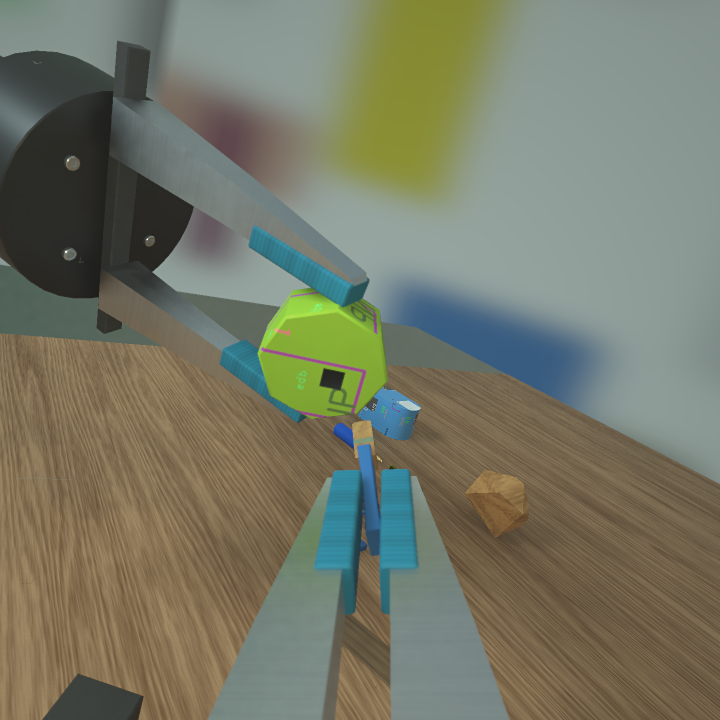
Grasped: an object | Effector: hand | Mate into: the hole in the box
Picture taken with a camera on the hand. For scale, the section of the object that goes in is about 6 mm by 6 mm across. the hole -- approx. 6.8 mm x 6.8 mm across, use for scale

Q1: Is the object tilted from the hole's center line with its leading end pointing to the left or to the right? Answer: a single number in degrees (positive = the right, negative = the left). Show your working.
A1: Leading end at [362, 426]
30 mm back along its center line: [370, 498]
If it were straight, that would be at [362, 496]
The difference has a component of 8.6 px to the right
At about 3.76 px/mm, that's 8.6 / 3.76 = 2.3 mm
Its rear end leans asin(2.3 / 30) = 4° that way, so its leading end points to the left
So: -4

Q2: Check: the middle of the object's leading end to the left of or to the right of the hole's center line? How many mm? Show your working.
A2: Leading end at [362, 426], hole at [332, 379]
Gap along the axis ≈ 3.2 mm
Pushed straight in, it lands at [362, 419]
Its miss has a component of 32.0 px to the right
Scale that way ≈ 3.18 px/mm
Offset = 32.0 / 3.18 = 10.1 mm
So: Right, 10.1 mm

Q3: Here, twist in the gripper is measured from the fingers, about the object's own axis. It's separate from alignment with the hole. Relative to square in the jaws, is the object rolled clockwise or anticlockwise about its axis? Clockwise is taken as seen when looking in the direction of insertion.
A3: Anticlockwise

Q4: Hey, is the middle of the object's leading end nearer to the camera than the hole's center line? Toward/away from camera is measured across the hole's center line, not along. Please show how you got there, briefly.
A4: Leading end at [362, 426], hole at [332, 379]
Gap along the axis ≈ 3.2 mm
Pushed straight in, it lands at [362, 419]
Its miss has a component of 39.2 px further from the camera
Scale that way ≈ 2.6 px/mm
Offset = 39.2 / 2.6 = 15.1 mm
So: No

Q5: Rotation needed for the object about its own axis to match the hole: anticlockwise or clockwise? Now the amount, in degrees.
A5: Clockwise, 23°

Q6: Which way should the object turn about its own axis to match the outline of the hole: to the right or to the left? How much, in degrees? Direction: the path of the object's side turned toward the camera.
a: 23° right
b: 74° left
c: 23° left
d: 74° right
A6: a

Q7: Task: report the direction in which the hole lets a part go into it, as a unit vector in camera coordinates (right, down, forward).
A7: [0.00, -0.51, 0.86]

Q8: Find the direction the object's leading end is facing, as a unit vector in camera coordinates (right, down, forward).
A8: [-0.07, -0.53, 0.85]

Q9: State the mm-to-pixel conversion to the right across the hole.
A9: 3.3

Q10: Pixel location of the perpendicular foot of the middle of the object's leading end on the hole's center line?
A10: [331, 385]
